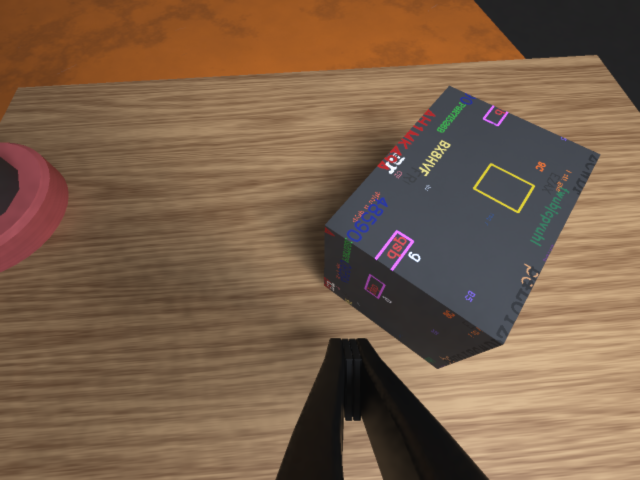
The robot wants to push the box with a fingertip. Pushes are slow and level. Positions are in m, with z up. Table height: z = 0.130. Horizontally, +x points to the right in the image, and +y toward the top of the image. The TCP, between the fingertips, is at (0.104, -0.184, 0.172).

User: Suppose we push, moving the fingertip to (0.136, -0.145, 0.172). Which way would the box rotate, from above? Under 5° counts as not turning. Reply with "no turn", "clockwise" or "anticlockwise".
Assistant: no turn

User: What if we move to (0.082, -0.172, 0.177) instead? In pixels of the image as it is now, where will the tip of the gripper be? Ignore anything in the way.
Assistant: (291, 330)

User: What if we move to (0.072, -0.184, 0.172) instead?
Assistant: (265, 364)

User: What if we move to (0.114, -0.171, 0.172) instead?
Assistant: (371, 330)
